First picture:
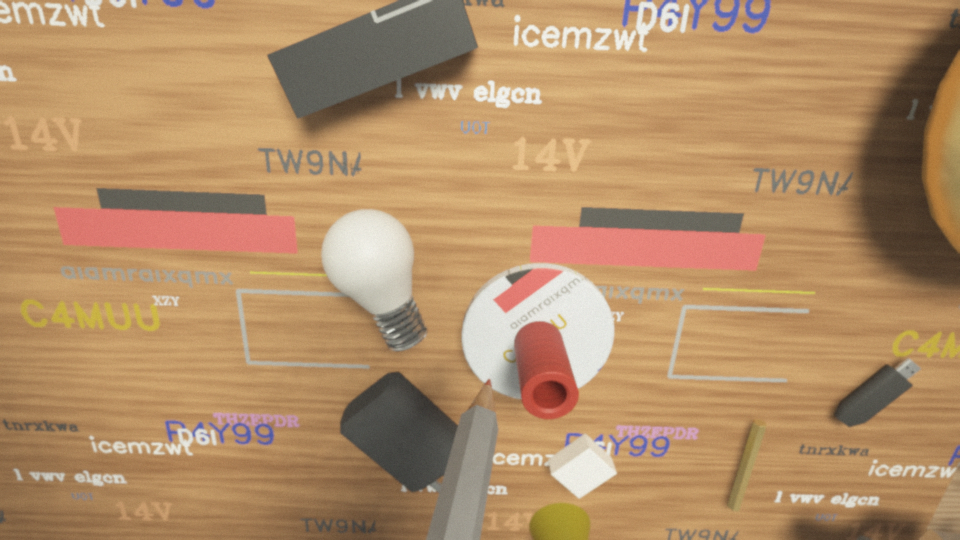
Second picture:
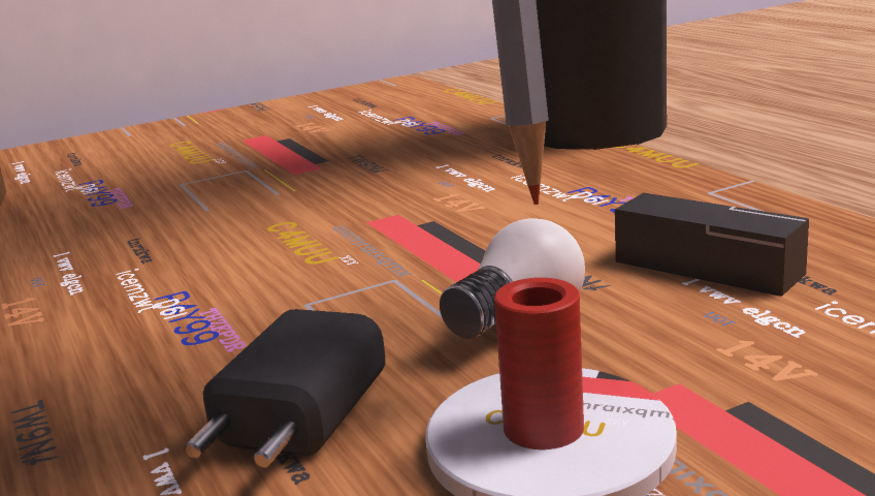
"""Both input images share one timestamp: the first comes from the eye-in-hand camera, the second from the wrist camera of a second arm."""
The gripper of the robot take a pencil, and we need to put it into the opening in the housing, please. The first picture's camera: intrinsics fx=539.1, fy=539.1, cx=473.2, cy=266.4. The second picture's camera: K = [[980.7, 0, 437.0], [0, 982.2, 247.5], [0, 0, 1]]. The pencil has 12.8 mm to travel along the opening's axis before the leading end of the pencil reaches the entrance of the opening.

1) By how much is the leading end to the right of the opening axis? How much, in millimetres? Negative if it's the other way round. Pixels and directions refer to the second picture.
+1.0

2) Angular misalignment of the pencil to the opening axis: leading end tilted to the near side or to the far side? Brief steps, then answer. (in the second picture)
Leading end at (536, 204)
30 mm back along its center line: (523, 85)
If it were straight, that would be at (530, 86)
The difference has a component of 3.8 px to the far side
At about 0.88 px/mm, that's 3.8 / 0.88 = 4.3 mm
Its tail end leans asin(4.3 / 30) = 8° that way, so its leading end points to the near side
=> Near side

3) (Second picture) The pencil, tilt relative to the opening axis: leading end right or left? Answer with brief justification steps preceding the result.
Leading end at (536, 204)
30 mm back along its center line: (523, 85)
If it were straight, that would be at (530, 86)
The difference has a component of 7.2 px left
At about 4.12 px/mm, that's 7.2 / 4.12 = 1.7 mm
Its tail end leans asin(1.7 / 30) = 3° that way, so its leading end points right
=> Right

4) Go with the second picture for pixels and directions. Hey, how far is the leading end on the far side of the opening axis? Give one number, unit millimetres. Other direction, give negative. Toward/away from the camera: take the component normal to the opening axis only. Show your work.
The second picture: leading end at (536, 204), opening at (536, 293)
The first picture: leading end at (489, 380), opening at (550, 396)
Let g be the gap along the axis, d the offset away from the second picture's camera, and s the offset to the right in the second picture
s ≈ 1.0 mm
In the second picture it looks 22.5 mm out along the axis: 0.91 g + 0.41 d = 22.5
In the first picture it looks -8.4 mm out along the axis: 0.61 g - 0.59 d - 0.54 s = -8.4
Solving: g = 12.8 mm, d = 26.5 mm
=> +26.5
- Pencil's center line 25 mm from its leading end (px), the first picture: (477, 431)
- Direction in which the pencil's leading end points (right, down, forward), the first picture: [0.15, -0.35, 0.92]
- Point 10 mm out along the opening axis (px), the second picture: (534, 253)
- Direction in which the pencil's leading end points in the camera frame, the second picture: [0.13, 0.97, 0.22]
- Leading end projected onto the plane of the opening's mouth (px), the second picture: (538, 251)
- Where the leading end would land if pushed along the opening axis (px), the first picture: (488, 357)

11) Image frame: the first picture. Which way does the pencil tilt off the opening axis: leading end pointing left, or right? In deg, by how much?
8° right

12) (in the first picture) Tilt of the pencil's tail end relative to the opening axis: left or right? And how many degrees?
8° left
